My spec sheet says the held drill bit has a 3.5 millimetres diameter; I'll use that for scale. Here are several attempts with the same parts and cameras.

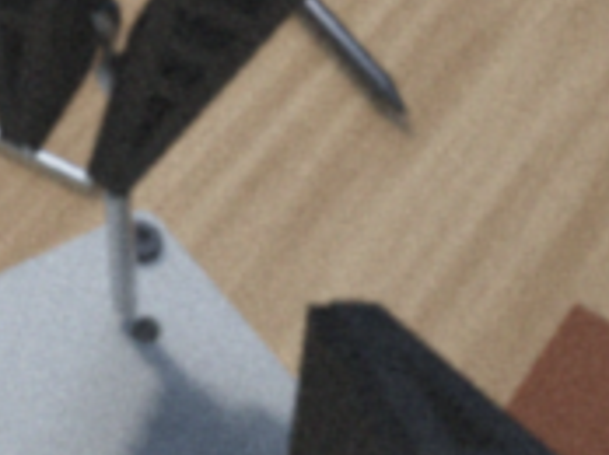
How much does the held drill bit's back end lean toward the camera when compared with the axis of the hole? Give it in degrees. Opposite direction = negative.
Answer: -2
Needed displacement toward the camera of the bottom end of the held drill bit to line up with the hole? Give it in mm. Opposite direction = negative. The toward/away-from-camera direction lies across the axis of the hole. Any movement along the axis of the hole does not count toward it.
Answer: 1

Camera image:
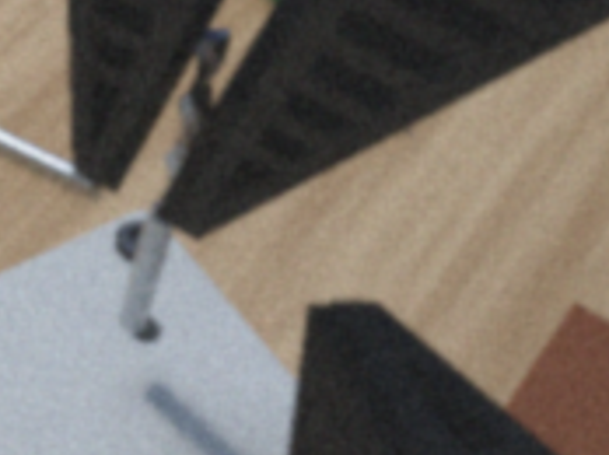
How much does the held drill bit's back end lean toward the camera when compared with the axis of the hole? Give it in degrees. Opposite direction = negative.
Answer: 1
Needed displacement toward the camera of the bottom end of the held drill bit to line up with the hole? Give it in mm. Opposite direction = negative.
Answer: -6

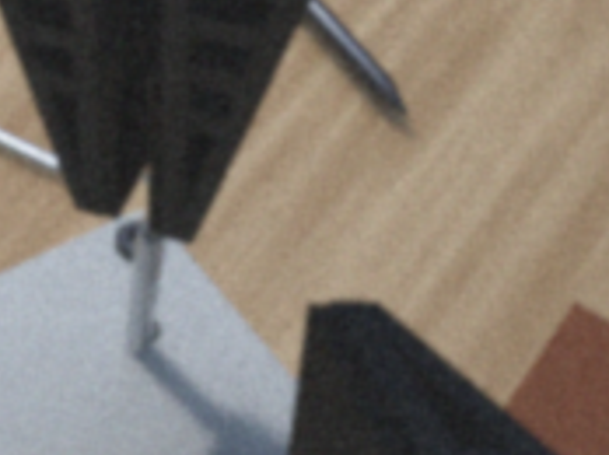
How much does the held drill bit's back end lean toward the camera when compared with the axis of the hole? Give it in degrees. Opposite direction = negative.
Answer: -1
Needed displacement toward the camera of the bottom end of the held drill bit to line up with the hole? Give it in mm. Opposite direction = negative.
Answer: -3

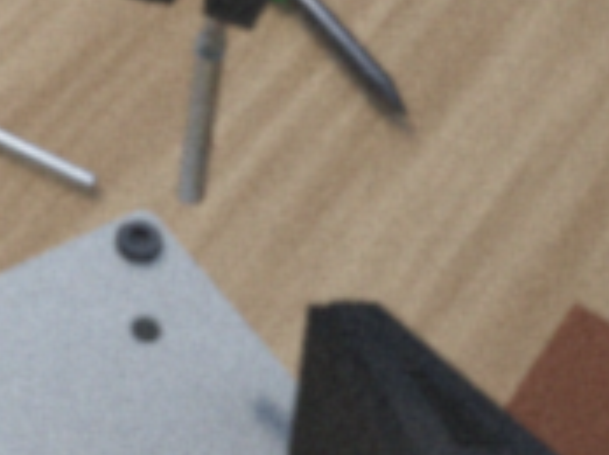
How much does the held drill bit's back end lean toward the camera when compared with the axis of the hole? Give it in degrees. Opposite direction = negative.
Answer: -4
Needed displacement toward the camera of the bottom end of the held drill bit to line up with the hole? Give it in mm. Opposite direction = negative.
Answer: 2
